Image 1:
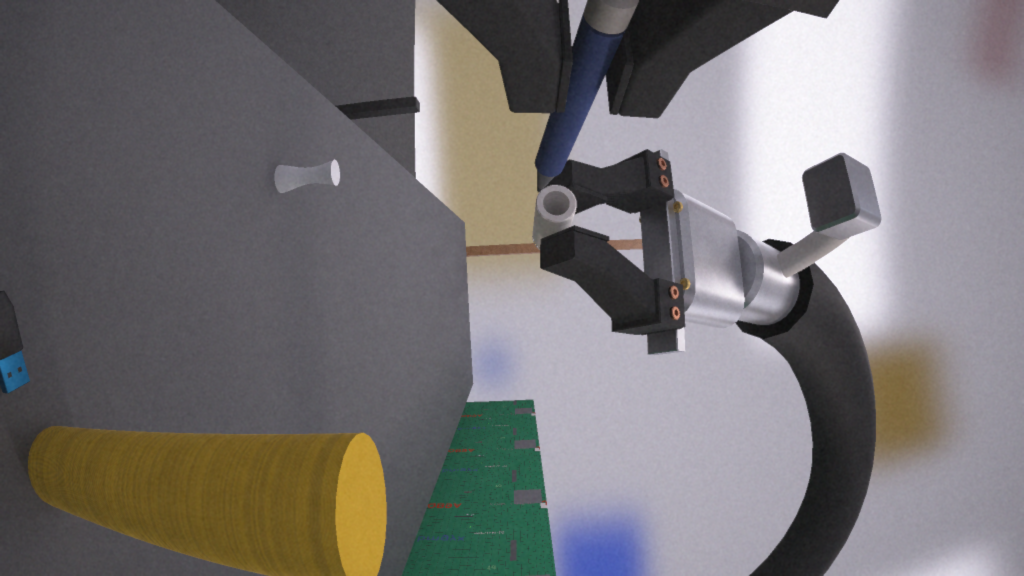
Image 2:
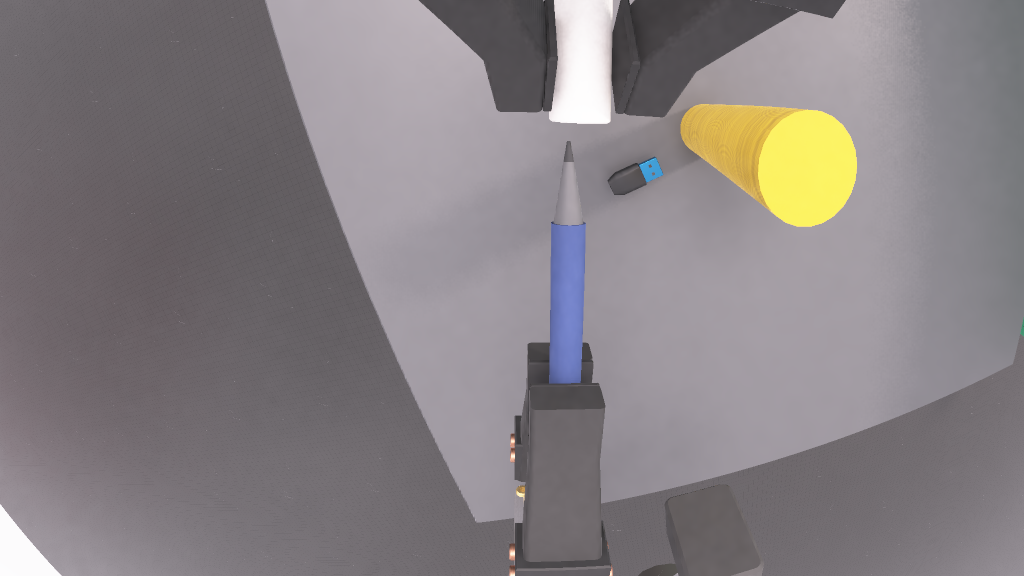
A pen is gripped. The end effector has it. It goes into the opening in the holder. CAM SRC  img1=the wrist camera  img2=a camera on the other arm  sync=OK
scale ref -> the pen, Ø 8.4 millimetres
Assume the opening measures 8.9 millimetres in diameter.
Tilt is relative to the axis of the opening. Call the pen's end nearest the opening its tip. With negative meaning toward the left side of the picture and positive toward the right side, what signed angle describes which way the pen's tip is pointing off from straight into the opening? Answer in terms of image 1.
-6°

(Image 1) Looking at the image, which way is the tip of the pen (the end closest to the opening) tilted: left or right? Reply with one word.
left

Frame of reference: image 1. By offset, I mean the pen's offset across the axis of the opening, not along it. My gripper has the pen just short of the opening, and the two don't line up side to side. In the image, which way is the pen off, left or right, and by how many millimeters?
Left, 6.3 mm

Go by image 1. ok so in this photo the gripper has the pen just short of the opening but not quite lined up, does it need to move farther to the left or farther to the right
farther to the right

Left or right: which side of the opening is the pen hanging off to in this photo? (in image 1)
left

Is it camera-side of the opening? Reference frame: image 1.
No.

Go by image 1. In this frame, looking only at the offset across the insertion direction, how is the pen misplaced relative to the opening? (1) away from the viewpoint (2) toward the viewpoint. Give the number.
1
